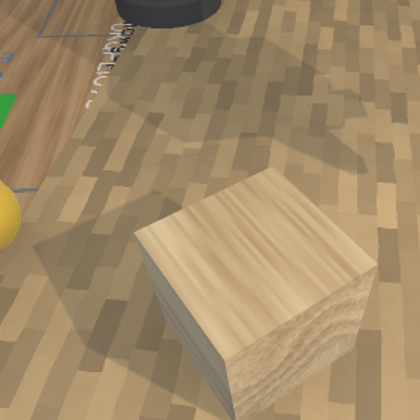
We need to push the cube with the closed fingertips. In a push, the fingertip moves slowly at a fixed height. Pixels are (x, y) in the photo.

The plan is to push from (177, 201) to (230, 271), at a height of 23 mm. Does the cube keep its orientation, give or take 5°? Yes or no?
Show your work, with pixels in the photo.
In the photo, it goes mostly down.
The center of mass is at (255, 296). Projected to the push's height, it's at (256, 306).
The push's line passes through the center of mass.
Pushing down, through the center of mass, slides it with almost no turn.
Answer: Yes
